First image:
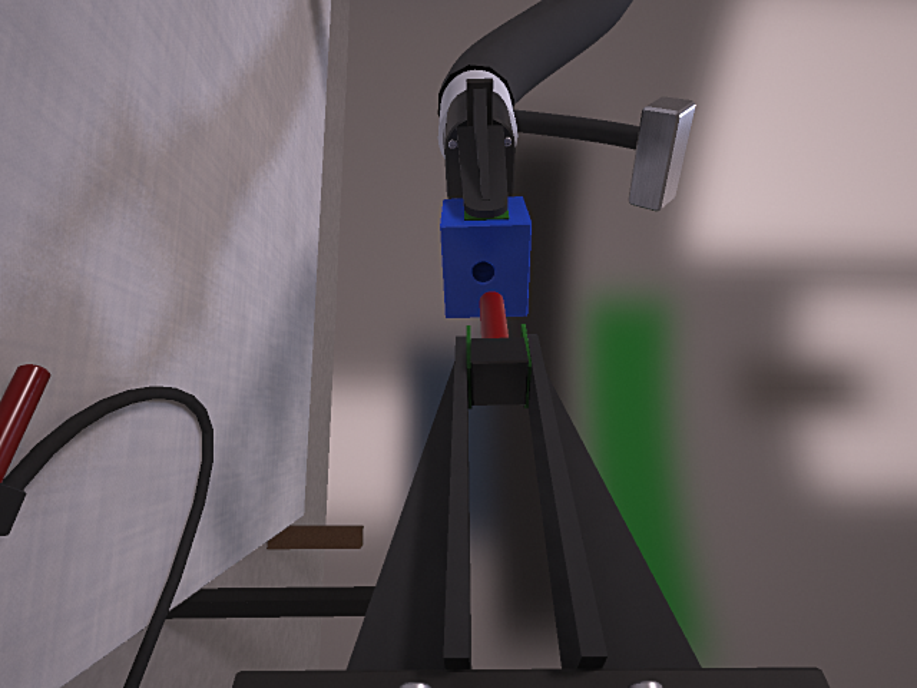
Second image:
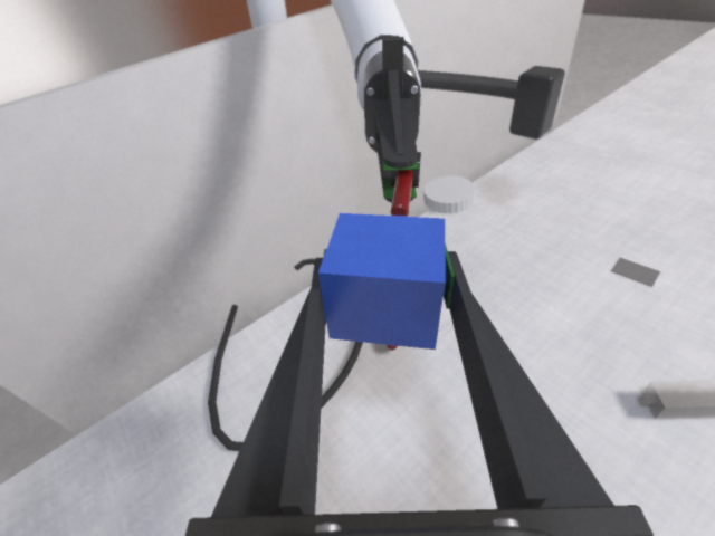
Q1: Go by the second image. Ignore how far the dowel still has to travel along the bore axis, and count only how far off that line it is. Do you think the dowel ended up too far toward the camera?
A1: Yes
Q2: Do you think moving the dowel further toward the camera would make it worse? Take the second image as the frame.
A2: Yes
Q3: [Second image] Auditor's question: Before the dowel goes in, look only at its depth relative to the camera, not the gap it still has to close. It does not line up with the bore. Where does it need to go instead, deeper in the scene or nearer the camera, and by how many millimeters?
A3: Deeper in the scene, 2.1 mm
